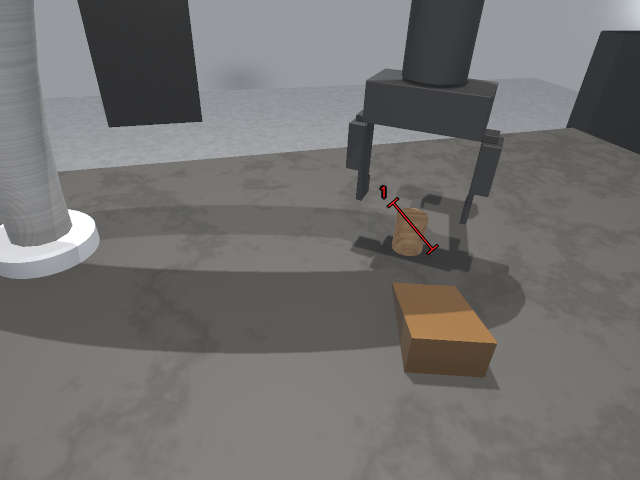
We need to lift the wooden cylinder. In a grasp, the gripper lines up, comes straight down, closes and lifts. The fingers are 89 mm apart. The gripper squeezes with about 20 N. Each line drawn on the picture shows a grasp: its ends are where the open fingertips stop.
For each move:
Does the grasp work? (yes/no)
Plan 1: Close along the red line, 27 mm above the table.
yes
